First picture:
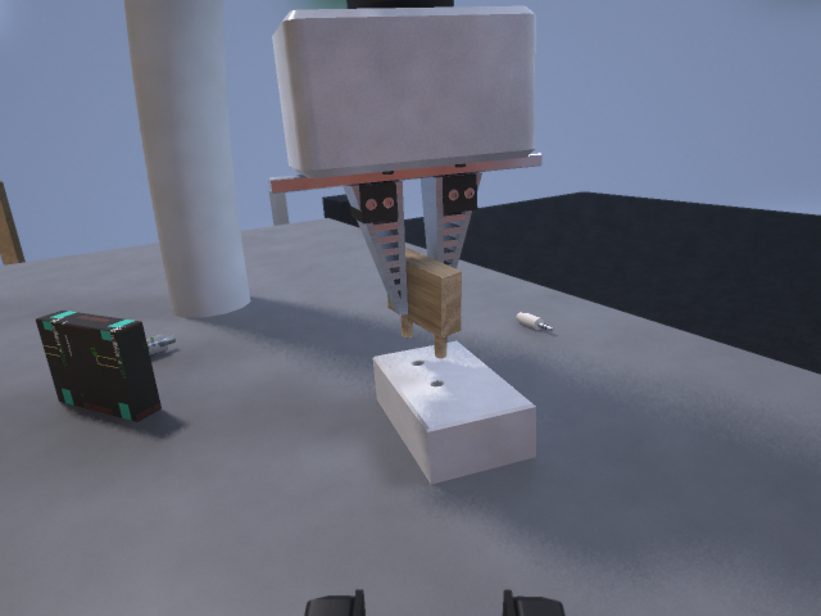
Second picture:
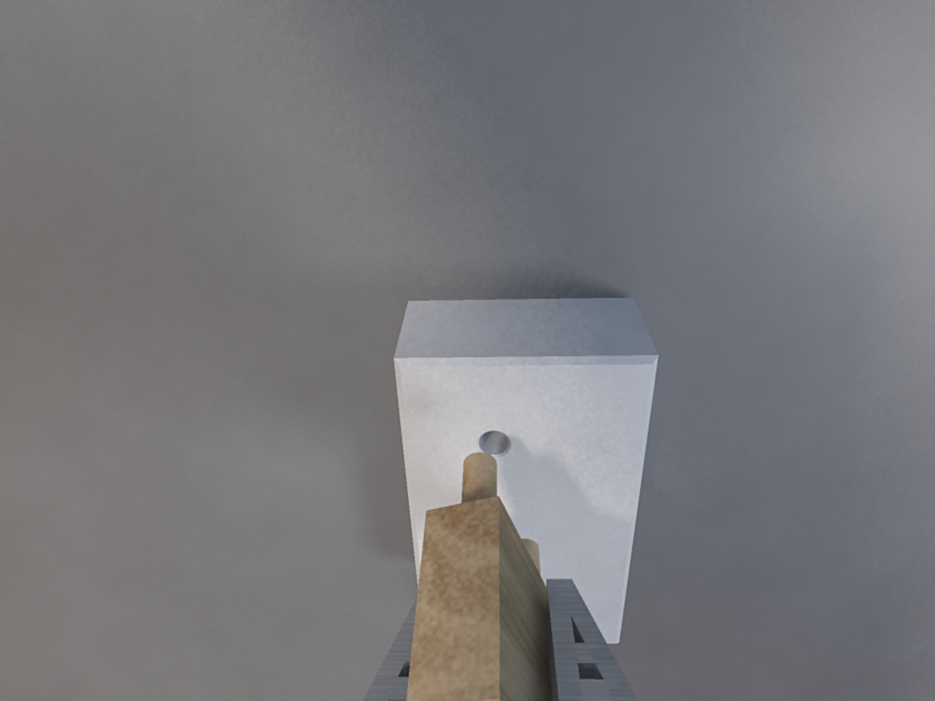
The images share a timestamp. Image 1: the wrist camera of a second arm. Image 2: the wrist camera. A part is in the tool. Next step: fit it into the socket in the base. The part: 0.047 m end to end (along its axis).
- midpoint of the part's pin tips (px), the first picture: [423, 345]
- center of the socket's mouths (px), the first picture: [426, 372]
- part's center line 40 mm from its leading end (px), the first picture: [422, 275]
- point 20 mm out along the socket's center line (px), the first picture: [424, 336]
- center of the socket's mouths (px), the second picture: [494, 493]
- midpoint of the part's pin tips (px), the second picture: [503, 505]
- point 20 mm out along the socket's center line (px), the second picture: [494, 564]
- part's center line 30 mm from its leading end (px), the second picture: [505, 653]
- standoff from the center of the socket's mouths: 12.0 mm
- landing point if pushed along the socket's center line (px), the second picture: [502, 466]
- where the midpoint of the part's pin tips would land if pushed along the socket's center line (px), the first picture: [424, 366]
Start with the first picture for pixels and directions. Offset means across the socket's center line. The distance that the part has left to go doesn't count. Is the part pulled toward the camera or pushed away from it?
pushed
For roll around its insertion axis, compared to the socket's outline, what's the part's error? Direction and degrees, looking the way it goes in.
Counterclockwise 18°
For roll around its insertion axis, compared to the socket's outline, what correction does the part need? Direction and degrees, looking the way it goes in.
Clockwise 18°
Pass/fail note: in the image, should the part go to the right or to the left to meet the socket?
To the right
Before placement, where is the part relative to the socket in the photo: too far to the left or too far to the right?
It's too far to the left.
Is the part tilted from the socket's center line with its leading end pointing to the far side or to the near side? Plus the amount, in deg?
far side, 8°
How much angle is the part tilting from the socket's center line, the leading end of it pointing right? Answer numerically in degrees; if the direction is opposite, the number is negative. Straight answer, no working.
-2
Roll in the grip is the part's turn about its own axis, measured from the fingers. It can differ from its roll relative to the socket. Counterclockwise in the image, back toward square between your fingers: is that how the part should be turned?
No
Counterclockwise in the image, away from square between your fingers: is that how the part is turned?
Yes
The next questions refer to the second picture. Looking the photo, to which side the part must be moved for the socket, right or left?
Left
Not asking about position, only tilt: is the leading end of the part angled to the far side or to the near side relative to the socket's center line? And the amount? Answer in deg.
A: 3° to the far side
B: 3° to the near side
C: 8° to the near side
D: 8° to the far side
C
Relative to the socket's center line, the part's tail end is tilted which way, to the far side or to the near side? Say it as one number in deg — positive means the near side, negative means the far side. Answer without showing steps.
-8
